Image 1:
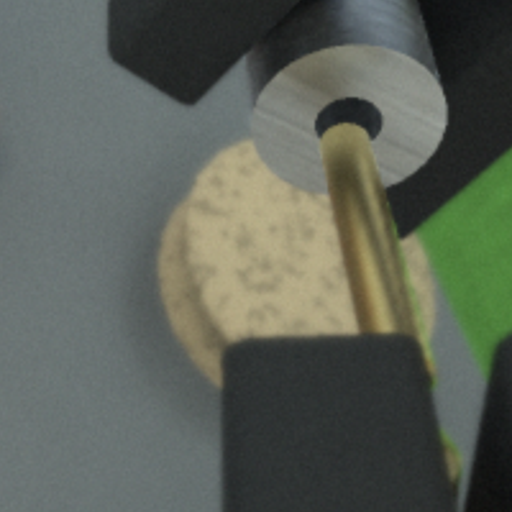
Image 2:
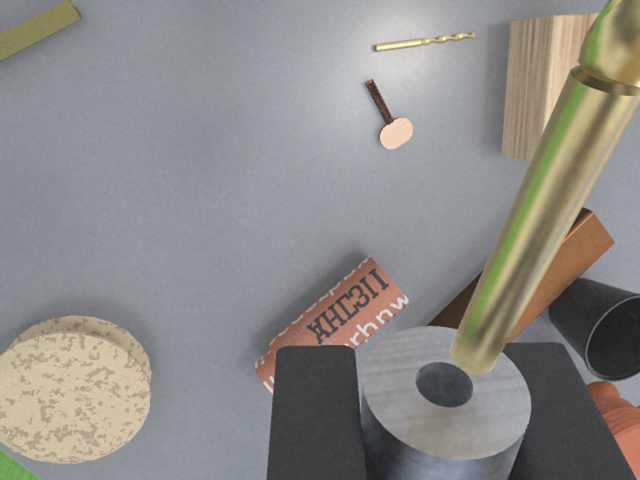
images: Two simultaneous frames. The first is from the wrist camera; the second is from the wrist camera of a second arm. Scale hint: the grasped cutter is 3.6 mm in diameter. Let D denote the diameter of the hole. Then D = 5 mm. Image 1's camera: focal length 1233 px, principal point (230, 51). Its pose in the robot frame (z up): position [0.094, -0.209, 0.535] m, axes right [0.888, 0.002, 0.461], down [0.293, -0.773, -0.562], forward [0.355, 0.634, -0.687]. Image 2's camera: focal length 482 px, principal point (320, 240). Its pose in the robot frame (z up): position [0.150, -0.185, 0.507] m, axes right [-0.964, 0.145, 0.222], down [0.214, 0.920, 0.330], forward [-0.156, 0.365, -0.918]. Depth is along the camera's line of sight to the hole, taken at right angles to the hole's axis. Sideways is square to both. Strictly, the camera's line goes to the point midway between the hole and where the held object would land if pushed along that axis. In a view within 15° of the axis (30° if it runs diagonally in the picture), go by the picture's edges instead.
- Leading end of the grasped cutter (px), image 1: (344, 143)
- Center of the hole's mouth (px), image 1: (348, 123)
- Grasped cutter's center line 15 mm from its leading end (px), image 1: (377, 276)
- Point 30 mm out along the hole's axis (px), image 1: (413, 484)
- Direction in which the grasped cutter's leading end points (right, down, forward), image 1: [-0.05, -0.46, 0.89]
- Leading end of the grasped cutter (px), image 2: (470, 358)
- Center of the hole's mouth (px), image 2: (444, 383)
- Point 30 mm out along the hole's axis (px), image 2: (517, 9)
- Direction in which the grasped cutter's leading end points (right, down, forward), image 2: [-0.08, 0.75, 0.66]
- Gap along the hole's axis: 3.8 mm
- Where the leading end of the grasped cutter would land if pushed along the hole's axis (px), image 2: (463, 388)
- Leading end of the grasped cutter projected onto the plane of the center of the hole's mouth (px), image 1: (338, 109)
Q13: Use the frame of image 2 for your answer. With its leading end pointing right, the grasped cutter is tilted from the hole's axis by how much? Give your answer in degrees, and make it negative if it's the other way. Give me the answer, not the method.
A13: -8
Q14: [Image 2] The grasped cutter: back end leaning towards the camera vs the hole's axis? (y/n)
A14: Yes
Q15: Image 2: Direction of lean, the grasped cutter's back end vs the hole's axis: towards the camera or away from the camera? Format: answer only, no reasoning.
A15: Towards
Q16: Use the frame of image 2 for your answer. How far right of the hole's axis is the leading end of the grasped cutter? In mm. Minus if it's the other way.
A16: 1.7
